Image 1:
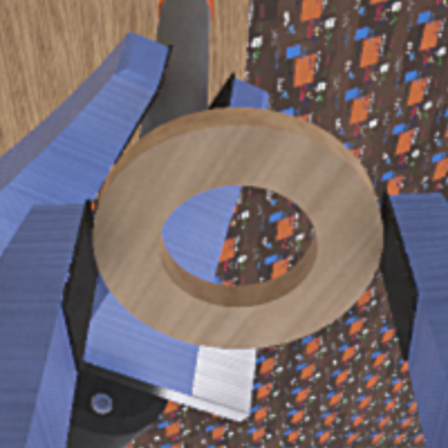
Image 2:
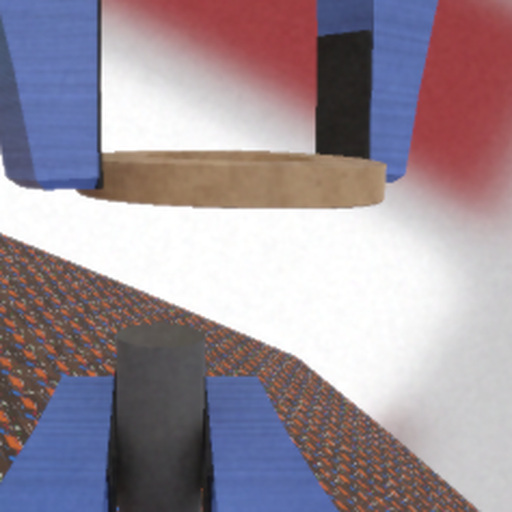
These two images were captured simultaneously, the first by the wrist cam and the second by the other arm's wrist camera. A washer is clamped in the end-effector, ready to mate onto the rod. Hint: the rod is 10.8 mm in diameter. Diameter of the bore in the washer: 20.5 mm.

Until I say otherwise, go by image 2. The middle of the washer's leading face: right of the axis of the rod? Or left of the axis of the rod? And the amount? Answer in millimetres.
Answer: Right, 8.0 mm
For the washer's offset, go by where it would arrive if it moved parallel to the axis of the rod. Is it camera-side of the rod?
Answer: No.
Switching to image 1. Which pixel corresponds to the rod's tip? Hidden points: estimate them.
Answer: [170, 165]
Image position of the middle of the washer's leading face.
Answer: [237, 228]
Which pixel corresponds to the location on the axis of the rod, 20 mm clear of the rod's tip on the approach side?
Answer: [163, 250]
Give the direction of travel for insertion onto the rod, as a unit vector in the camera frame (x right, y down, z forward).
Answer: [-0.03, -0.57, 0.82]
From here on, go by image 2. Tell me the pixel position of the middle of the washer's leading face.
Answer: [230, 191]
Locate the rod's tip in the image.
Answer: [160, 334]
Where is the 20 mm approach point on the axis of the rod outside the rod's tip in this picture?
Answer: [162, 167]
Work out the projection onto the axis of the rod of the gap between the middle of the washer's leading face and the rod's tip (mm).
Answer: 16.8 mm
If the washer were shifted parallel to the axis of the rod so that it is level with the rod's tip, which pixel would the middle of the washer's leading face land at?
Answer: [226, 323]
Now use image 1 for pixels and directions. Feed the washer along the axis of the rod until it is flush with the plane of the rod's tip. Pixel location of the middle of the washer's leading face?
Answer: [235, 159]
